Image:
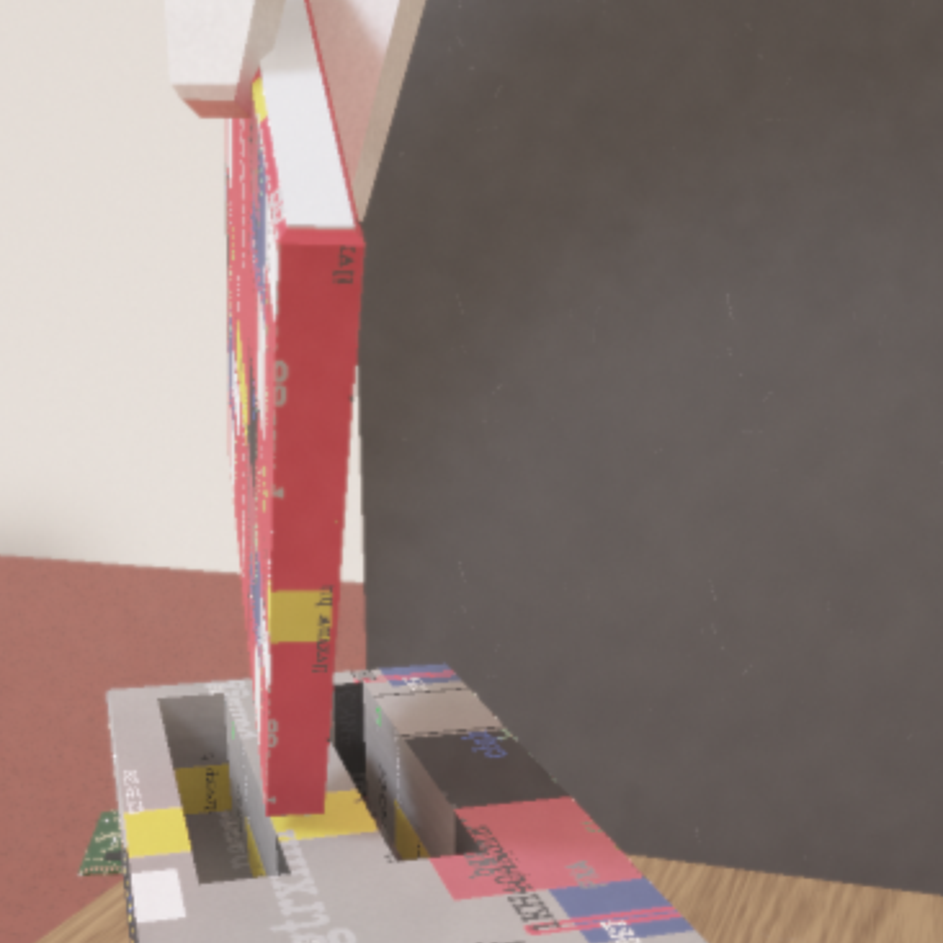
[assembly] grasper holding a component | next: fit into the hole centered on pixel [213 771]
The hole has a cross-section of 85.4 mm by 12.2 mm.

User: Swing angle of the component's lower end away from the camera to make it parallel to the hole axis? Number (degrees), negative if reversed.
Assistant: -30
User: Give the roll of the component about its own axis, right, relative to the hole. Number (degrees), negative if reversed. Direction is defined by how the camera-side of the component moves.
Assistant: -4
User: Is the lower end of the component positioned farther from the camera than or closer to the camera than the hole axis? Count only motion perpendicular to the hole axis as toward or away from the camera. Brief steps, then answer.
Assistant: Lower end at (271, 621), hole at (213, 771)
Gap along the axis ≈ 21.7 mm
Pushed straight in, it lands at (278, 748)
Its miss has a component of 19.2 px farther from the camera
Scale that way ≈ 2.04 px/mm
Offset = 19.2 / 2.04 = 9.4 mm
Final answer: Farther
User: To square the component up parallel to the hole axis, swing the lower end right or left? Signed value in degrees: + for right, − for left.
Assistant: +3
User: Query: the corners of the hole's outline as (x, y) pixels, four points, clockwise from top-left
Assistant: (157, 698), (223, 692), (291, 874), (198, 884)
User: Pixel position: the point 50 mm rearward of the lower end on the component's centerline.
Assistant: (276, 350)
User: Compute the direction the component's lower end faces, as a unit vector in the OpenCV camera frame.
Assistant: [-0.13, 0.62, 0.78]
